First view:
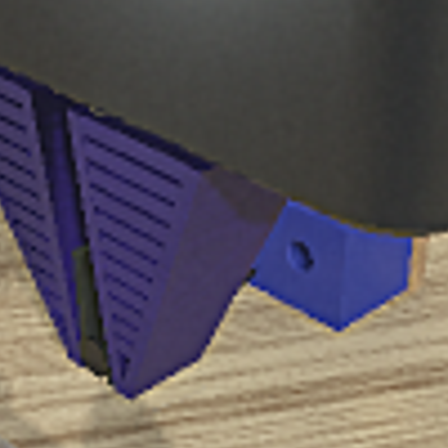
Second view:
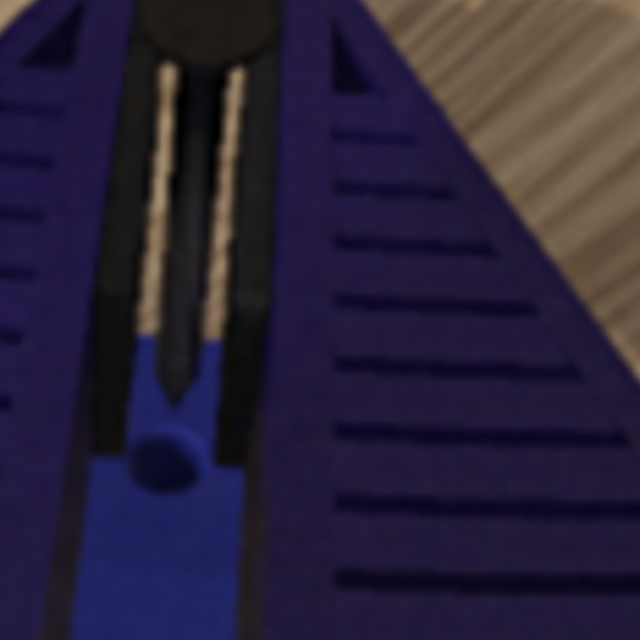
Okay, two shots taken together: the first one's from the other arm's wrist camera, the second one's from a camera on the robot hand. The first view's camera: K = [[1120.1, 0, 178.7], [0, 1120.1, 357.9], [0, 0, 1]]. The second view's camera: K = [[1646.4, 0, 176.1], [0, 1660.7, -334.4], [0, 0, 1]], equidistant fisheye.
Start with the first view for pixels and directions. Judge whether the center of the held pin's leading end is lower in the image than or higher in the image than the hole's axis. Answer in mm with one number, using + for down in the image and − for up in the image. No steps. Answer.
-2
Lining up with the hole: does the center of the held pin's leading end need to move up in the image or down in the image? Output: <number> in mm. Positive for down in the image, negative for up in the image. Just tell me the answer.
2
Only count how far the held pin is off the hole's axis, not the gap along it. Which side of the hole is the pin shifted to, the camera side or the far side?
The camera side, 2 mm.
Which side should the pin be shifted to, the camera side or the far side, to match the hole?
The far side, 2 mm.
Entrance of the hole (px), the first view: (299, 257)
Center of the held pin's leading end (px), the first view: (257, 268)
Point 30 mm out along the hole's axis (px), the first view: (195, 315)
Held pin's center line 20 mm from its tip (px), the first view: (184, 308)
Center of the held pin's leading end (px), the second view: (173, 407)
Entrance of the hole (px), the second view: (166, 459)
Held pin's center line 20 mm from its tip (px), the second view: (187, 251)
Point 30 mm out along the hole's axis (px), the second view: (182, 242)
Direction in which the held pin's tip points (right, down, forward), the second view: [-0.05, 0.86, 0.52]
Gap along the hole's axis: 12 mm
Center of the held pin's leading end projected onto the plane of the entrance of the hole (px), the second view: (167, 485)
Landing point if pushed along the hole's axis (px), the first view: (298, 245)
